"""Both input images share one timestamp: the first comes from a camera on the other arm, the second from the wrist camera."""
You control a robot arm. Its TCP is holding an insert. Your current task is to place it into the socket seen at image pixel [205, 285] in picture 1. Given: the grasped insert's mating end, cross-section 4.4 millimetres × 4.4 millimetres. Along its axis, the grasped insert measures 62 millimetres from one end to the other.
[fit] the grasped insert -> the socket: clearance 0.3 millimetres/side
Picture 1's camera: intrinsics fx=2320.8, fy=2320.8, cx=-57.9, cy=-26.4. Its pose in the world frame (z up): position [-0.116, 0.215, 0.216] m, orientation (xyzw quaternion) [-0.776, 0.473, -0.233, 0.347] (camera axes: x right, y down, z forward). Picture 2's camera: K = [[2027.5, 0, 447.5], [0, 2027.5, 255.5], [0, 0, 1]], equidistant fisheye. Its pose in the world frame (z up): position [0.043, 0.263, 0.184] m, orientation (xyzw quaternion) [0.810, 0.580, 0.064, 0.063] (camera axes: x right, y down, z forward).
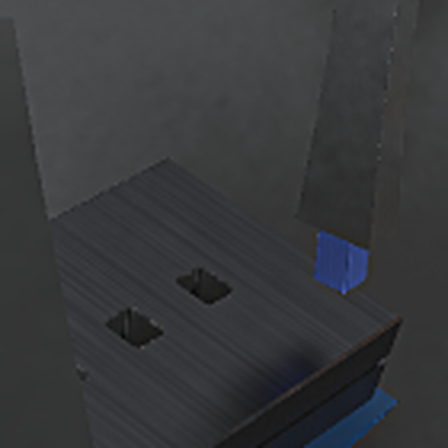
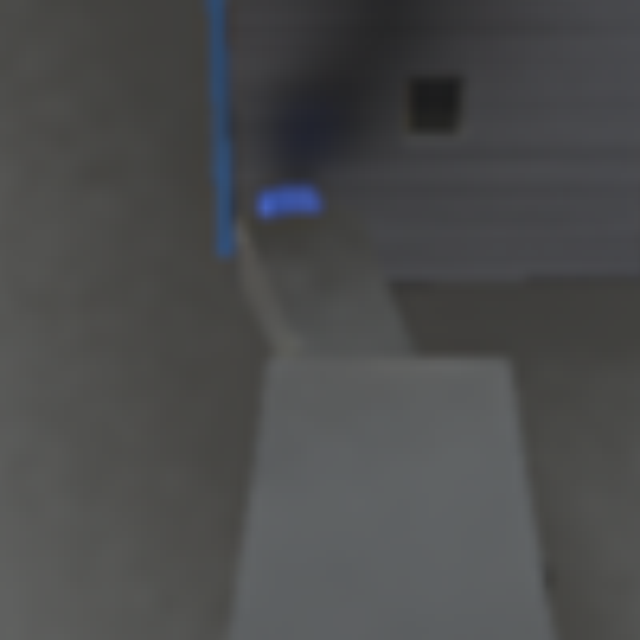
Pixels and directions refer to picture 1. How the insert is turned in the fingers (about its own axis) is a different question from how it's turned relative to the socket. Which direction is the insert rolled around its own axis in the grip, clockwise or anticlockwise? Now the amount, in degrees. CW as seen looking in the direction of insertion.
Hard to tell from this view: probably between 20.0° clockwise and 10.0° anticlockwise. A closer look or another angle would help.

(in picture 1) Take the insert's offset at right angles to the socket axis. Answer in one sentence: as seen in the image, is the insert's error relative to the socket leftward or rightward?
Its error is rightward.

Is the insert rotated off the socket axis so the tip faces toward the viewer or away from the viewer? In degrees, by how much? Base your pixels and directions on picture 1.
4.9° toward

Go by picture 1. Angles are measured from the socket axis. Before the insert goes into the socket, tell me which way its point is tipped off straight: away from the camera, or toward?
Toward

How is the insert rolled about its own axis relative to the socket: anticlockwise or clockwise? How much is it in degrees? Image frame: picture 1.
Unclear from this view: probably between 23.0° clockwise and 7.0° anticlockwise. I'd look again from closer, or from another side.

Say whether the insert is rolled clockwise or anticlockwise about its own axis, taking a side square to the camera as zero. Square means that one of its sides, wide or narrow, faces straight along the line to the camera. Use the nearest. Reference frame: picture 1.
clockwise

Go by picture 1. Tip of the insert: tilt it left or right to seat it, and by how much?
Left by 10.1°

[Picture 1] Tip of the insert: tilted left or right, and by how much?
Right by 10.1°
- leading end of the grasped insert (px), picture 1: (339, 279)
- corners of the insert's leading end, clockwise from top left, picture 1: (312, 278), (334, 265), (366, 279), (344, 293)
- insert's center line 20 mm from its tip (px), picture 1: (360, 121)
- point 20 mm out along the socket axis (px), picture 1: (250, 145)
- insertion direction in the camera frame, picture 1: [-0.19, 0.84, 0.51]
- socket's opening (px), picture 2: (435, 106)
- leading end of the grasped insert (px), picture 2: (286, 213)
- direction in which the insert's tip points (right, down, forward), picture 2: [-0.22, -0.38, 0.90]
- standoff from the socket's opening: 6.2 mm
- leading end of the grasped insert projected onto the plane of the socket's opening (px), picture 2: (290, 186)
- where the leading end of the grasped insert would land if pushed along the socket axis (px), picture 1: (324, 321)
